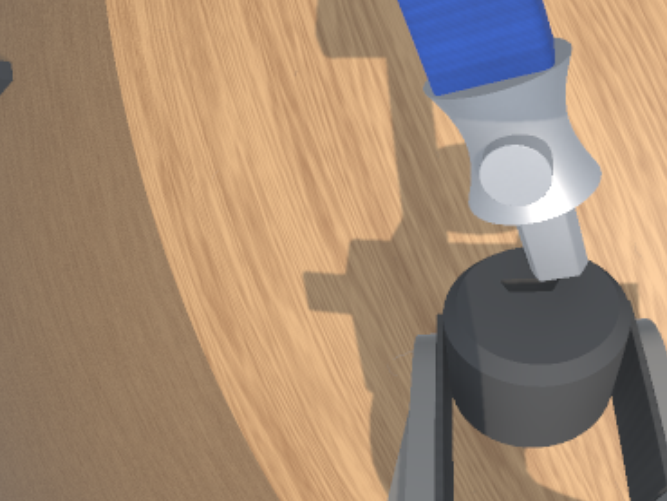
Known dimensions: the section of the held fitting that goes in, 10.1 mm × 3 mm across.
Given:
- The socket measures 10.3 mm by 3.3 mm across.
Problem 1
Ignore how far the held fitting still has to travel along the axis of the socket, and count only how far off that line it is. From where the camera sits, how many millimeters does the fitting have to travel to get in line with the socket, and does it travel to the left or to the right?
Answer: 4.9 mm, to the left

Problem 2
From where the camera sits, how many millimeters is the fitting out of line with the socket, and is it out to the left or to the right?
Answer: 4.9 mm, to the right

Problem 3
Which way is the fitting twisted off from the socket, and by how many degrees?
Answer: Clockwise, 7.7°

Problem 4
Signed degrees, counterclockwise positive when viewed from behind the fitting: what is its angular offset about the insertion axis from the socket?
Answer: -7.7

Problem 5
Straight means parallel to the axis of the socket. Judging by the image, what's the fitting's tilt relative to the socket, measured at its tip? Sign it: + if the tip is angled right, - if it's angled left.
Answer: 15.7°

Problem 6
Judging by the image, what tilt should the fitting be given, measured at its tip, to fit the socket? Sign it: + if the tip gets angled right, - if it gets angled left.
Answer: -15.7°

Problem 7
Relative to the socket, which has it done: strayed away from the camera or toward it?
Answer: away

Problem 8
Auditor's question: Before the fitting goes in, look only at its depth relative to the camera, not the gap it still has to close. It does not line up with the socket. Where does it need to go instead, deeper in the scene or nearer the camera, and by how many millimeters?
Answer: Nearer the camera, 2.1 mm

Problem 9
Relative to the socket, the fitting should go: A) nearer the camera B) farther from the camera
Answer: A
